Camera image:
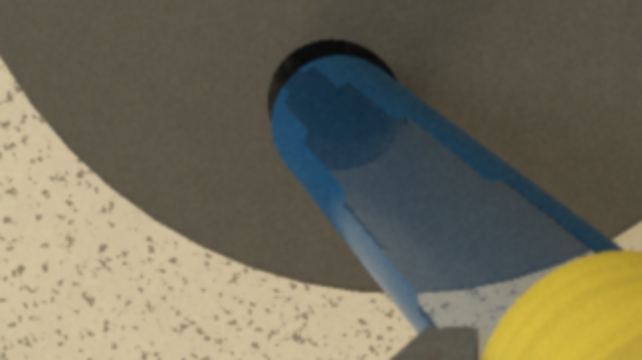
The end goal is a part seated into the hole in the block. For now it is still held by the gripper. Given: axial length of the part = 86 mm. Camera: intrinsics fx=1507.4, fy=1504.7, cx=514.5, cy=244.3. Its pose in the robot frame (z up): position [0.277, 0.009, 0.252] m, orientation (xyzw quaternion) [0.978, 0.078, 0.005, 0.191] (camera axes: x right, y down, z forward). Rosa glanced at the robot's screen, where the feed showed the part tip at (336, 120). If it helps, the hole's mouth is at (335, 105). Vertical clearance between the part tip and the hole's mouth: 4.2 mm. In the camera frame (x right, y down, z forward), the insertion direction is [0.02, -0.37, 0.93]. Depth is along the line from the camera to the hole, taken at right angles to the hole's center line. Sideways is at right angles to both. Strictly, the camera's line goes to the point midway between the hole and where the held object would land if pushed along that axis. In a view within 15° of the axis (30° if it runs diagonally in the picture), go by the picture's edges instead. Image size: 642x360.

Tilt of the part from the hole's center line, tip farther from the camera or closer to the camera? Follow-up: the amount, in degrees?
12.8° farther
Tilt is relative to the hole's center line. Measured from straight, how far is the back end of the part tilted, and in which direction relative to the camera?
12.8°, toward the camera
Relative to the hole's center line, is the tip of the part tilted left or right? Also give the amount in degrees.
16.0° left
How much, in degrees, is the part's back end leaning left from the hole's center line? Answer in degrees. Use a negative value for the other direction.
-16.0
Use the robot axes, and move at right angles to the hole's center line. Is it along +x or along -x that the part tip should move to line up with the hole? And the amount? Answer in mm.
0.7 mm -x
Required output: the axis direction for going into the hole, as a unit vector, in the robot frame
[0.00, 0.00, -1.00]
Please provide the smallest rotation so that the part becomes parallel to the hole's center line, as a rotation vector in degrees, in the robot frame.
[7, -19, 0]
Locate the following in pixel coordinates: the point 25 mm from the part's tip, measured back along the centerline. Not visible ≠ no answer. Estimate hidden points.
(397, 179)
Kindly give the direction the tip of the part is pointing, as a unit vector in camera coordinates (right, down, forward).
[-0.32, -0.28, 0.90]
